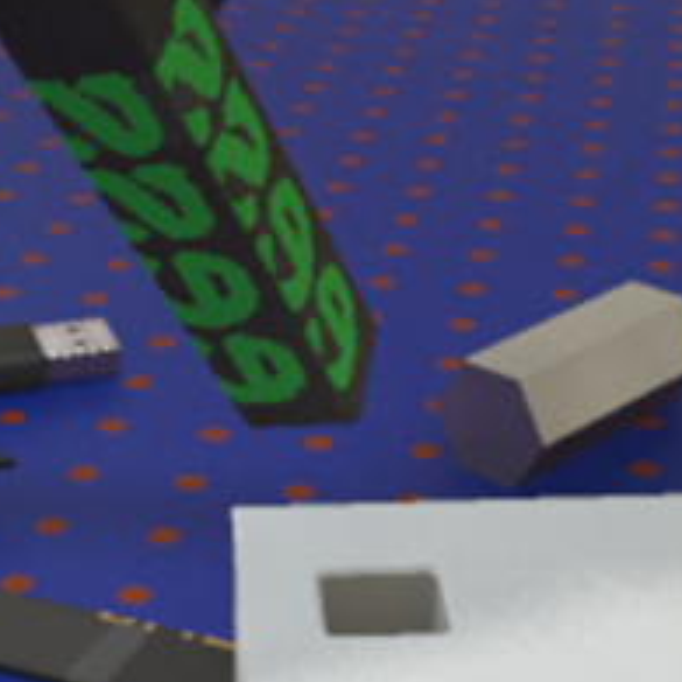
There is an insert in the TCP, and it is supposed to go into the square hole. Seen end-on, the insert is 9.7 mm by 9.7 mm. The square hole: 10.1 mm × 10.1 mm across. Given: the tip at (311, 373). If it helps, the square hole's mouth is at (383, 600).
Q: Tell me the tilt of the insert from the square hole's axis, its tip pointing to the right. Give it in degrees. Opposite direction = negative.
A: 18
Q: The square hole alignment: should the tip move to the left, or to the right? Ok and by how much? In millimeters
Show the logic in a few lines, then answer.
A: Tip at (311, 373), square hole at (383, 600)
Gap along the axis ≈ 20.3 mm
Pushed straight in, it lands at (311, 599)
Its miss has a component of 72.6 px to the left
Scale that way ≈ 12.24 px/mm
Offset = 72.6 / 12.24 = 5.9 mm
Answer: right, 5.9 mm
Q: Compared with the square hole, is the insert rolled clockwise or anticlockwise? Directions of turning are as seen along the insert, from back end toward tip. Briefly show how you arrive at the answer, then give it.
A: Across its tip, its midline runs from (253, 376) to (370, 370)
Matched to the square hole, that would run from (253, 392) to (370, 354)
So it's rolled about 19° clockwise
Answer: clockwise
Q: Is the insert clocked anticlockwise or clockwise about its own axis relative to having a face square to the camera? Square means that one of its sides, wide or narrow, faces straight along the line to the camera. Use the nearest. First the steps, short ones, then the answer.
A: Across its tip, its midline runs from (253, 376) to (370, 370)
Square to the camera, that would run from (257, 405) to (365, 342)
So it's rolled about 34° clockwise
Answer: clockwise
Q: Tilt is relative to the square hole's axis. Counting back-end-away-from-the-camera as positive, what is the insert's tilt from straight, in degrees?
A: -29 degrees
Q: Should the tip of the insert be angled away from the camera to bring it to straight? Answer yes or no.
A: no
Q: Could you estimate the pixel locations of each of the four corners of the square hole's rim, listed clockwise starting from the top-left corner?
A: (317, 570), (438, 567), (453, 631), (326, 634)
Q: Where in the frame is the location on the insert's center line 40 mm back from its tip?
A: (108, 24)
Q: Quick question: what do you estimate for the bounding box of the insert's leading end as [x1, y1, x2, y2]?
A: [242, 319, 379, 428]
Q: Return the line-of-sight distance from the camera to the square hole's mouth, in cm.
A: 17.5 cm
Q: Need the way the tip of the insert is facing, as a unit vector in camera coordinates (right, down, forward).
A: [0.34, 0.56, 0.75]
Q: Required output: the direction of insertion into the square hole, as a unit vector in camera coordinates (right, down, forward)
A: [0.01, 0.91, 0.41]
